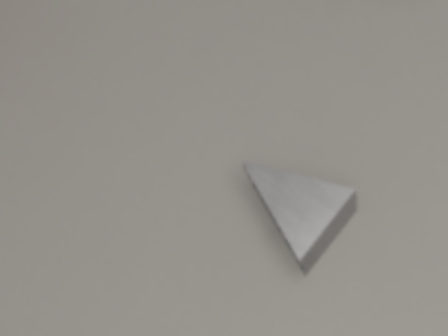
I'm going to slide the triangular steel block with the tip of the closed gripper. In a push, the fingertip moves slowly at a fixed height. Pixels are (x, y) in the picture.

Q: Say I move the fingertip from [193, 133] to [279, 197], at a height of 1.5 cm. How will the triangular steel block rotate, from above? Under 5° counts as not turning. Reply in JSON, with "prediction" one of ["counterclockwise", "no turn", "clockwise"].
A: {"prediction": "no turn"}

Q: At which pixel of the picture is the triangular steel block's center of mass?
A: [301, 213]

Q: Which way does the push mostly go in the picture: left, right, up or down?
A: right
